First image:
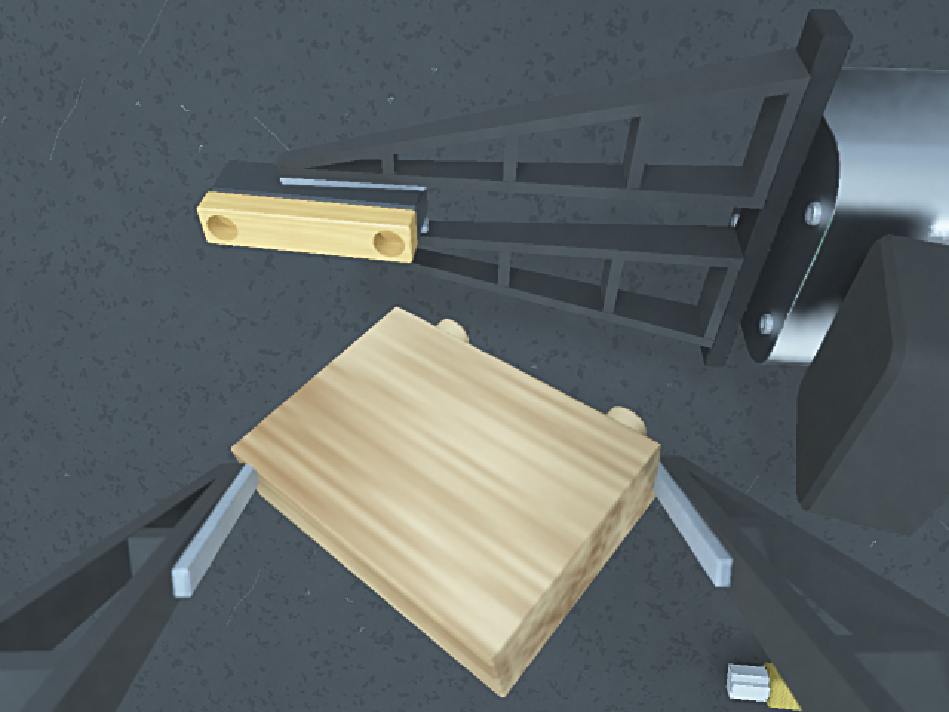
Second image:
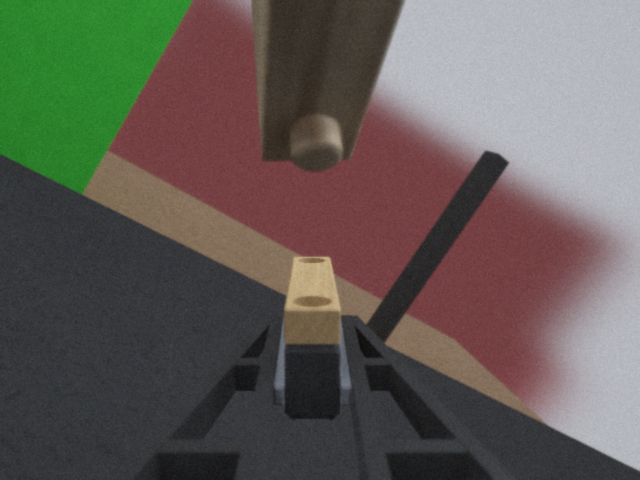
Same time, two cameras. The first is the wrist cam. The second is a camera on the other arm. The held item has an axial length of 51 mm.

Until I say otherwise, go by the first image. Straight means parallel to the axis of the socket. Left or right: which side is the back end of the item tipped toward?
Left
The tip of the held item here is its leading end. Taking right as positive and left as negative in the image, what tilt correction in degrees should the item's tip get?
-29.0°
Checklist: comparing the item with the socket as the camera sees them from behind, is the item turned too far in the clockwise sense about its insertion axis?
No
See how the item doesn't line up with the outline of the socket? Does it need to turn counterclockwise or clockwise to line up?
clockwise
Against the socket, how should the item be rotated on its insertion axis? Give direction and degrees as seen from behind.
Clockwise 8.3°
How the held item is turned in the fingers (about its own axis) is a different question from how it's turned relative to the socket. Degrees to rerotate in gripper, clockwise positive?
+11.9°
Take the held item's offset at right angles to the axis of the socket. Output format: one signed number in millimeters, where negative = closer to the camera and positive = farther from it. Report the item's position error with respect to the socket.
-19.1
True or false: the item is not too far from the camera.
True
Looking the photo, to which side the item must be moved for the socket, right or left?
Left
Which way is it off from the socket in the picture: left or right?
Right
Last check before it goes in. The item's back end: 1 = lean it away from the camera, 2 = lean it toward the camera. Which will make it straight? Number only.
2
